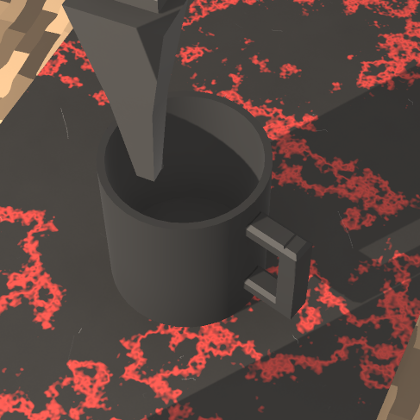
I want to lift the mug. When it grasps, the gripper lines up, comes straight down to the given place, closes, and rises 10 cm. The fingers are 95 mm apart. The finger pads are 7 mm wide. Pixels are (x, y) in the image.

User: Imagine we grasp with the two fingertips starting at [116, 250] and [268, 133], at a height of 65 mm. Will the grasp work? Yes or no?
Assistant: Yes
